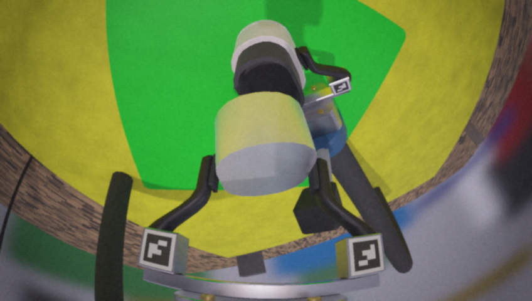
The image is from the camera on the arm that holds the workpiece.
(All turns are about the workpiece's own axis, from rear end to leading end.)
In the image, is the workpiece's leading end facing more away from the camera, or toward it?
Away
